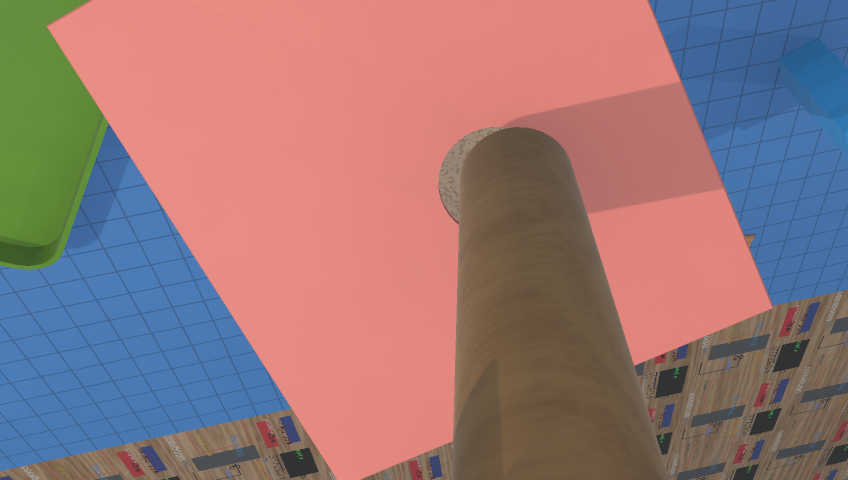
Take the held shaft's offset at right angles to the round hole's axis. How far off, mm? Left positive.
-5 mm
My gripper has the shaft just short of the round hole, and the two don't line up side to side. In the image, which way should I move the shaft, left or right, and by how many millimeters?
Left, 5 mm
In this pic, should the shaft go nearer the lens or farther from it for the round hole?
Farther
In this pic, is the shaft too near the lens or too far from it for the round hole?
Too near
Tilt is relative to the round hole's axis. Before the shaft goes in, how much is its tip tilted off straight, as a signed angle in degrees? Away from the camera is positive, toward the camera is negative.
-6.7°
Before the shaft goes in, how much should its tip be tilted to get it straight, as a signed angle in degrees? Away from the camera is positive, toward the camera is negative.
+6.7°
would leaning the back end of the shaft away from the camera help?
no
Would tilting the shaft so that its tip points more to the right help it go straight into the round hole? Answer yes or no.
no
